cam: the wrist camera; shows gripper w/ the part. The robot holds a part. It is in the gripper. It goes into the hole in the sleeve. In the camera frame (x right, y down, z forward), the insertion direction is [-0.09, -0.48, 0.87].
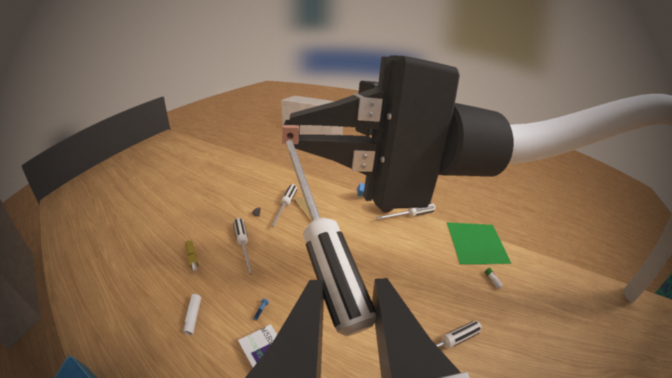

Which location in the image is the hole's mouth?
(290, 135)
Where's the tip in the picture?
(289, 142)
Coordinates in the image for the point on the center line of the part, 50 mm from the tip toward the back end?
(309, 200)
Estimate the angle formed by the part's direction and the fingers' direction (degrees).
33°
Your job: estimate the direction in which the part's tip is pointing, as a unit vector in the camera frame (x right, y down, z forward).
[-0.34, -0.74, 0.59]
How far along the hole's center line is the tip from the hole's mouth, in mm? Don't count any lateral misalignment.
8.8 mm
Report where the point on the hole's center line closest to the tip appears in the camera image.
(289, 139)
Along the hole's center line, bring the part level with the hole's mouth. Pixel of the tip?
(290, 138)
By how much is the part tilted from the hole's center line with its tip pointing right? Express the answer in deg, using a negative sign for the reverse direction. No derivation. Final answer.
-21
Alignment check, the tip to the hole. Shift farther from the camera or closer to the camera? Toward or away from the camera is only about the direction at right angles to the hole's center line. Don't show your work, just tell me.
Closer
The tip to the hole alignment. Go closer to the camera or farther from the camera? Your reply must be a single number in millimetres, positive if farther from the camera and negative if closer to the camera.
-1.8
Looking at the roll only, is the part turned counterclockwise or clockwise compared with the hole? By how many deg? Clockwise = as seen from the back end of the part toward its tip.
Can't tell exactly from this view: somewhere between 3° clockwise and 33° counterclockwise. I'd look again from closer, or from another side.
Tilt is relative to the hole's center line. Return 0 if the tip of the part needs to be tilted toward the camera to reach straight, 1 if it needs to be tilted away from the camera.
1
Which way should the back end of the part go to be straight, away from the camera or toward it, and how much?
Toward the camera, 16 degrees.
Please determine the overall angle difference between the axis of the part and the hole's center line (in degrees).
27°
